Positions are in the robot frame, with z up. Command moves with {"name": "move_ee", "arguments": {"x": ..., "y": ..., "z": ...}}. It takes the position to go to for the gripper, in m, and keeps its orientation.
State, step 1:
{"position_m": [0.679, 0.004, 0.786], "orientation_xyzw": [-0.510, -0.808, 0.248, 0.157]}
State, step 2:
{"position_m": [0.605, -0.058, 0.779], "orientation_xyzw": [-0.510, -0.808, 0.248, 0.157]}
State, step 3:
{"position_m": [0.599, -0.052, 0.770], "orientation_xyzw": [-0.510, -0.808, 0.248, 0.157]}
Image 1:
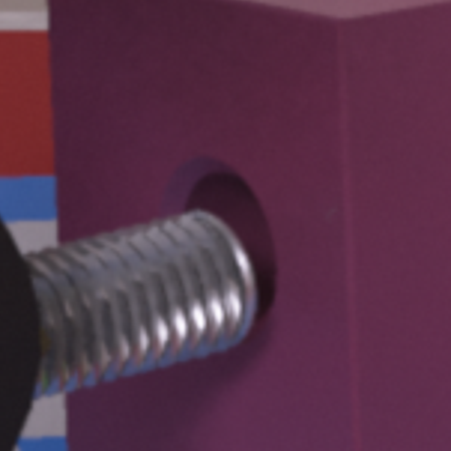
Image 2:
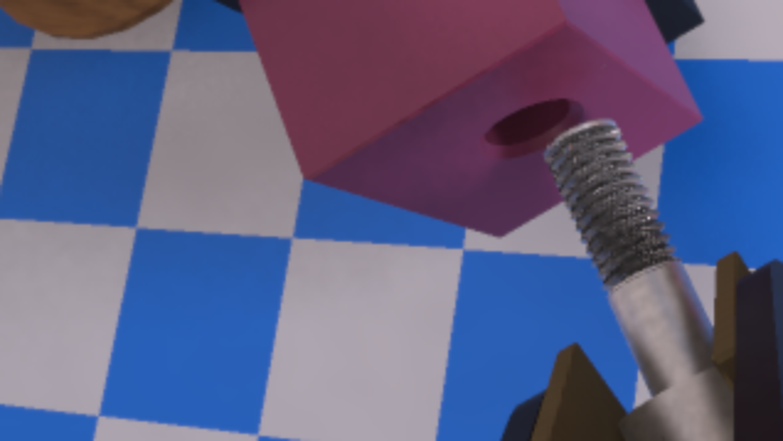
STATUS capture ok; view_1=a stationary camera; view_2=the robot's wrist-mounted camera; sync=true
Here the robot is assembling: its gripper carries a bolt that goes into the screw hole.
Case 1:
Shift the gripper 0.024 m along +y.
{"name": "move_ee", "arguments": {"x": 0.599, "y": -0.028, "z": 0.770}}

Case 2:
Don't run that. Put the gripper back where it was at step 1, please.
{"name": "move_ee", "arguments": {"x": 0.679, "y": 0.004, "z": 0.786}}
